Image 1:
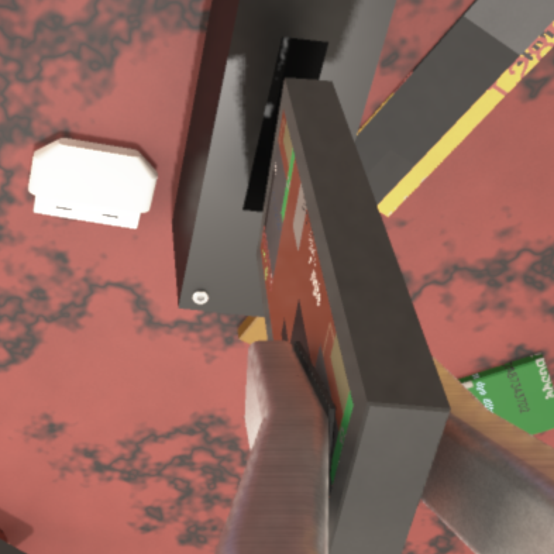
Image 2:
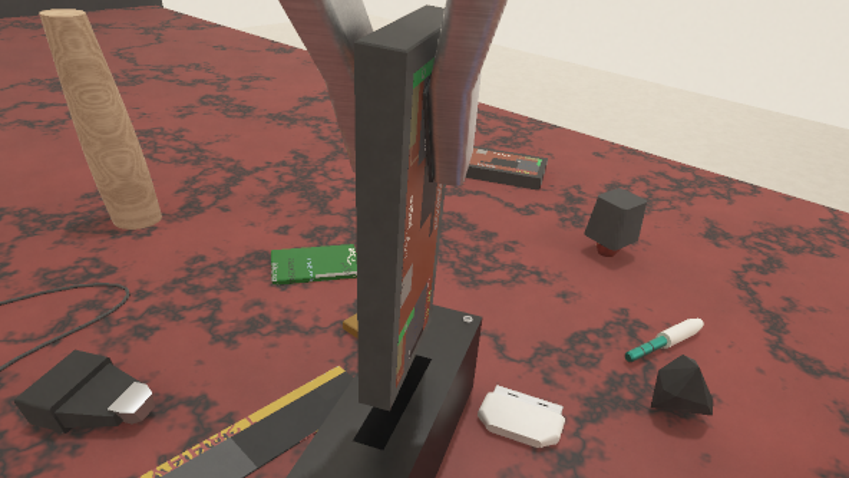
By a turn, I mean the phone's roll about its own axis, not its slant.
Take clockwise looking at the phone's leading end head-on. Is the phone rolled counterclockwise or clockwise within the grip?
Counterclockwise
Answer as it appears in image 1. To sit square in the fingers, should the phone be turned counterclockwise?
Yes
